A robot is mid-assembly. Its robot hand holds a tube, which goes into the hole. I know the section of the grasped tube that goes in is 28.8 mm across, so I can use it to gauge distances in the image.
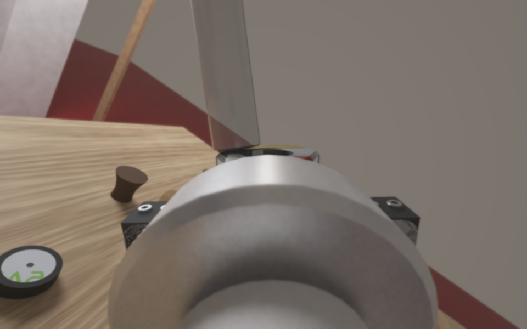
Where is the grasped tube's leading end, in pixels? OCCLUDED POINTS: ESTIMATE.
(237, 148)
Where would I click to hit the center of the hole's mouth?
(267, 152)
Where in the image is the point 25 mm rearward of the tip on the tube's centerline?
(231, 106)
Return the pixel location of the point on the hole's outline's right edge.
(293, 151)
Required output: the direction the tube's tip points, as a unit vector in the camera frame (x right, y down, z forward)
[0.12, 0.98, 0.14]
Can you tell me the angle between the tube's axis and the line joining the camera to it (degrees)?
87
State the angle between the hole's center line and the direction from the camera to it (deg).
80
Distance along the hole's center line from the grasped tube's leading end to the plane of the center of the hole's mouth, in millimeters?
1.9 mm
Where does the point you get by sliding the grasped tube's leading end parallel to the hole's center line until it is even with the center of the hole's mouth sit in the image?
(237, 151)
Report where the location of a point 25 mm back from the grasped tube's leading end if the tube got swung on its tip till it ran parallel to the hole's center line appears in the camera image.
(235, 105)
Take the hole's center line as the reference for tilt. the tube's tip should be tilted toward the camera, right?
no
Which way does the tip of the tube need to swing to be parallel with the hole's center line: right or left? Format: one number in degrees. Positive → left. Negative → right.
5
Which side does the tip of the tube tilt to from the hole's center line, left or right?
Right
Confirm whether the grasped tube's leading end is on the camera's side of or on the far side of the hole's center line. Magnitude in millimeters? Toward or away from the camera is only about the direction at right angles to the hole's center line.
Hard to tell from this view: somewhere between 1.0 mm to the far side and 14.0 mm to the far side. A closer look or another angle would help.
